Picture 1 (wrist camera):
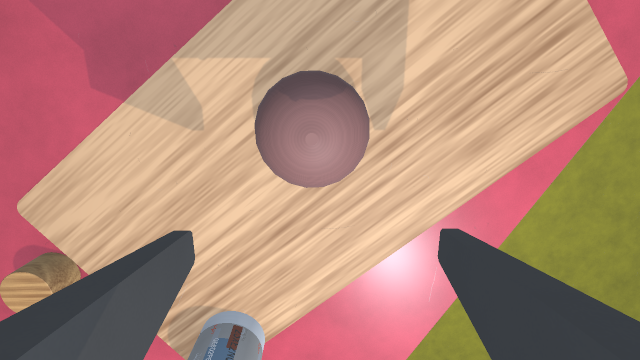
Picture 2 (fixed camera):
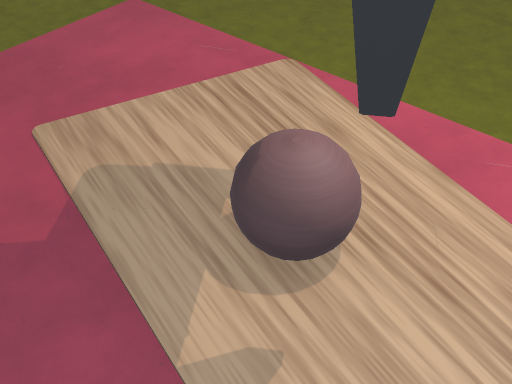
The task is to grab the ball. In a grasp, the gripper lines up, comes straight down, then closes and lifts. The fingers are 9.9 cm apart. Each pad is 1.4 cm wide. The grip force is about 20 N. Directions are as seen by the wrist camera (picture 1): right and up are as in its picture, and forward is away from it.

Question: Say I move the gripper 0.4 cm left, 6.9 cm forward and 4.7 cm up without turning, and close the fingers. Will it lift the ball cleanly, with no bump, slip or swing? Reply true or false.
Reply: true

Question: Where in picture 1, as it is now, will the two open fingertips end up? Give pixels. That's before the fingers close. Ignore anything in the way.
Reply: (230, 145) and (392, 144)

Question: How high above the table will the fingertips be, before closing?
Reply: 4.1 cm

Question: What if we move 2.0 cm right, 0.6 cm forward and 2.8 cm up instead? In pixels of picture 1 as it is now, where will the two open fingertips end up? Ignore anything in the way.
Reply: (246, 176) and (480, 175)

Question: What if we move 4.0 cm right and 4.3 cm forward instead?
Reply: (299, 229) and (483, 228)

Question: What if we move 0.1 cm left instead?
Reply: (191, 245) and (437, 243)
